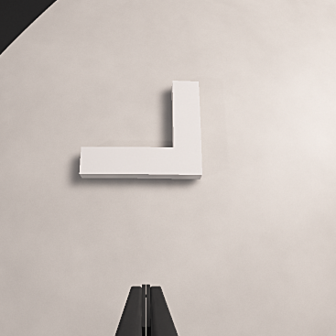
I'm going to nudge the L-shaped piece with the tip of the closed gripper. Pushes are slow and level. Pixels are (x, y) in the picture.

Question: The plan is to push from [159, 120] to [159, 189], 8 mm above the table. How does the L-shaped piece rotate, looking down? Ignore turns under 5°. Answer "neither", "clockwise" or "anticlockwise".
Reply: neither

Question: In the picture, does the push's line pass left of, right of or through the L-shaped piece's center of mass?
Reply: Through it
